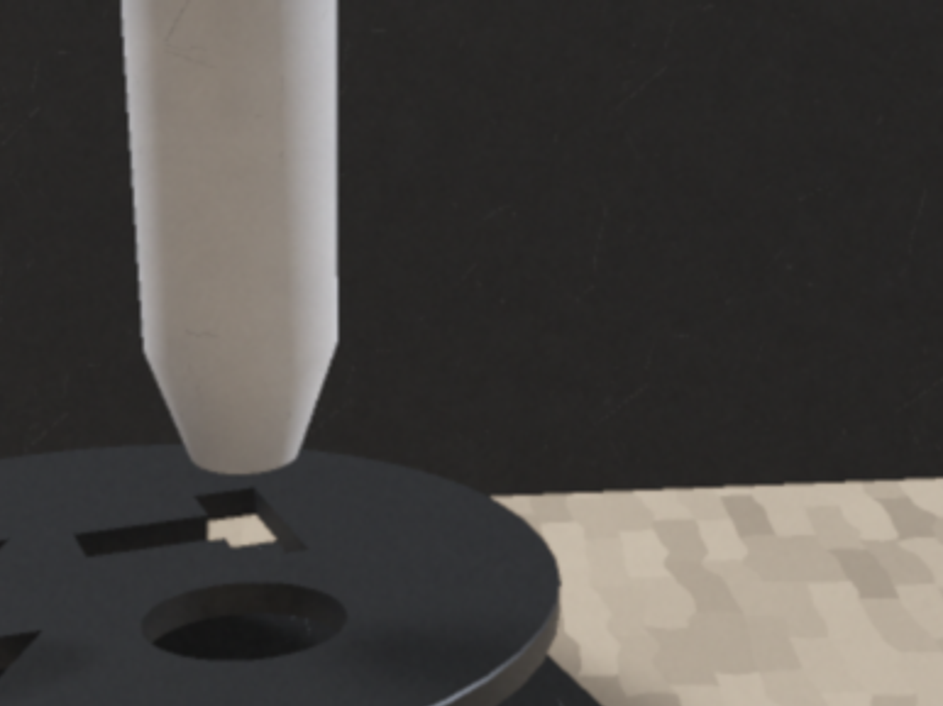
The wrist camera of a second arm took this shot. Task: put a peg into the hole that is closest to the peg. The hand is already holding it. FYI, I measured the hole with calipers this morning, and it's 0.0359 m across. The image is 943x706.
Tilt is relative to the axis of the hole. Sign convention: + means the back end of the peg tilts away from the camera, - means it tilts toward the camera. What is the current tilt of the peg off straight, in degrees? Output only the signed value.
-5
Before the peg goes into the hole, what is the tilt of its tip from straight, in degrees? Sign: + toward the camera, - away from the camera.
-5°
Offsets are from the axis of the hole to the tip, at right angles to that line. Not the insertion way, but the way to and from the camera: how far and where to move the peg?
1.7 mm farther from the camera
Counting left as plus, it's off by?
-1.5 mm
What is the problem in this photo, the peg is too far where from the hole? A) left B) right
B
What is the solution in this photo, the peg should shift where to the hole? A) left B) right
A
